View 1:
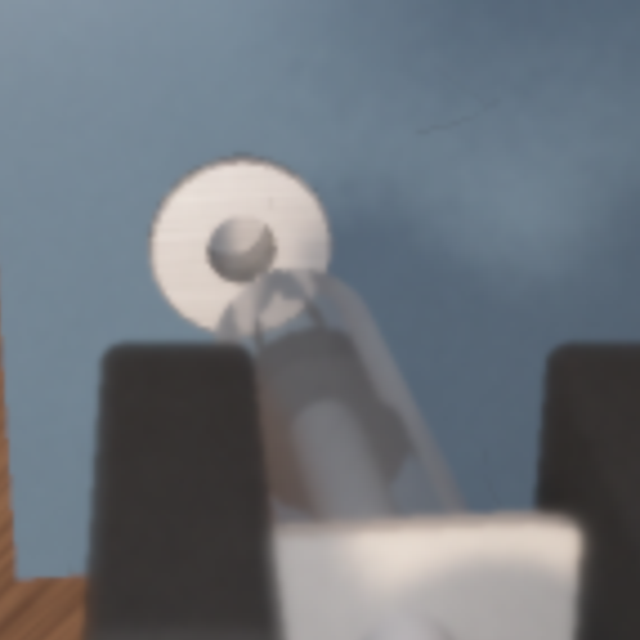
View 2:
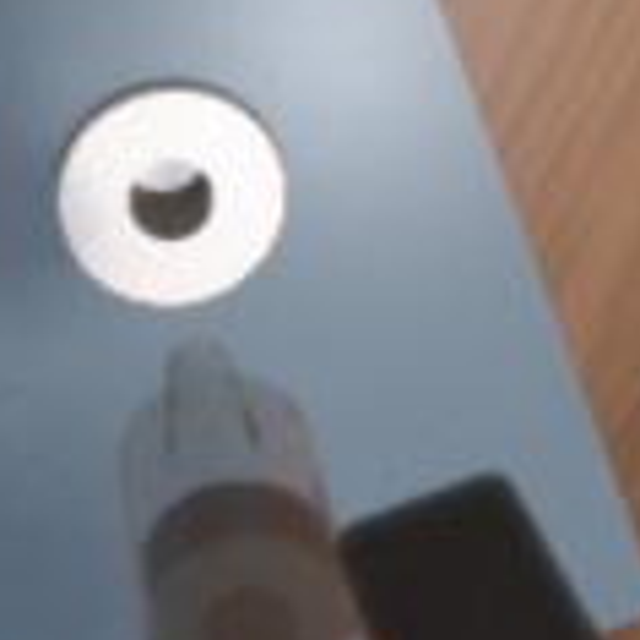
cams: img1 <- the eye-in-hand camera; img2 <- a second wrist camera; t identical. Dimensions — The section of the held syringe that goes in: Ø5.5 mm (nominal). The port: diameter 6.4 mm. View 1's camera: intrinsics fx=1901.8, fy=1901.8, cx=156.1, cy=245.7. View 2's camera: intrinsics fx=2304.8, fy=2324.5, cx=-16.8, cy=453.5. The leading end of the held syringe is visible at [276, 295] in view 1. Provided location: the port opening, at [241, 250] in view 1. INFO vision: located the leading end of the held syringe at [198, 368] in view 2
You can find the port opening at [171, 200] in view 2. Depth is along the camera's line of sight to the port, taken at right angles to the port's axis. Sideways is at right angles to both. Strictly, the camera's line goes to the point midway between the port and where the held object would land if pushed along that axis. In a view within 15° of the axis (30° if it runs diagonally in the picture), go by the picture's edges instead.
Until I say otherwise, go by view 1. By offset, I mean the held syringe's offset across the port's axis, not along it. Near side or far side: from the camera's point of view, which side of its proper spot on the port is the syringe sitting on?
Near side
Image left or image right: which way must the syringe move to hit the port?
Image left
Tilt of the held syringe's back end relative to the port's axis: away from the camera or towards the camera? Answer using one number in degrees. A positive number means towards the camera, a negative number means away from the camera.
0
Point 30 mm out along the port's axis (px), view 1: [281, 353]
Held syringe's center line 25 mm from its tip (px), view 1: [314, 402]
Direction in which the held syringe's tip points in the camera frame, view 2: [0.00, -0.46, 0.89]
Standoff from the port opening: 22.8 mm
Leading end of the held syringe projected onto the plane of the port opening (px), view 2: [177, 232]
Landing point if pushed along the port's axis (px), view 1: [246, 224]
